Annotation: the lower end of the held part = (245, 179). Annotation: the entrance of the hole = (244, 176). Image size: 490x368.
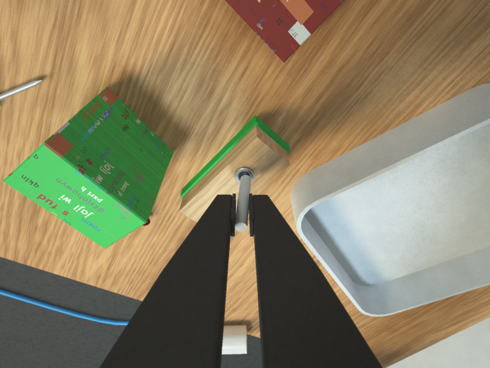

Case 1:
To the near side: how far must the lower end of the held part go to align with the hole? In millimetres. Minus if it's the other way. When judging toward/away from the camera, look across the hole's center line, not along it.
0.1
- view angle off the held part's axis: 36°
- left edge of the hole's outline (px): (238, 176)
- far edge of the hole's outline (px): (244, 181)
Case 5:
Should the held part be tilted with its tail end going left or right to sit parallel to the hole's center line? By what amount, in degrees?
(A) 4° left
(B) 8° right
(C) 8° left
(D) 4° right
D
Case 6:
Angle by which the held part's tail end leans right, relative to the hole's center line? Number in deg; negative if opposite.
-4
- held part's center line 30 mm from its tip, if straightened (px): (246, 219)
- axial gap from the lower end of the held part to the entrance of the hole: 2.2 mm
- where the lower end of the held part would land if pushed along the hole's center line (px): (245, 176)
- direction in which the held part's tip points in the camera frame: [0.06, -0.59, 0.80]
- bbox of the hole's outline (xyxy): [238, 171, 250, 181]
